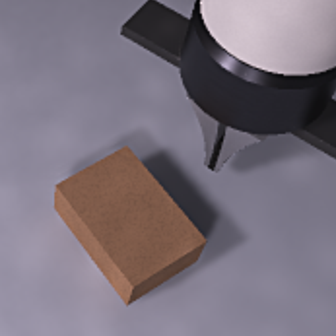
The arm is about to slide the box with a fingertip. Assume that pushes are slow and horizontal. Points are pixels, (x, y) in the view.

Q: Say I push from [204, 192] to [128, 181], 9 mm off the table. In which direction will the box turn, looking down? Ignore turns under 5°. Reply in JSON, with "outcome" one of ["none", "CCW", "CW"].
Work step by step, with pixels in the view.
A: In the view, it goes mostly left.
The center of mass is at [126, 223].
The push's line passes above the center of mass.
Pushing left, above the center of mass, turns it counterclockwise.
Answer: {"outcome": "CCW"}
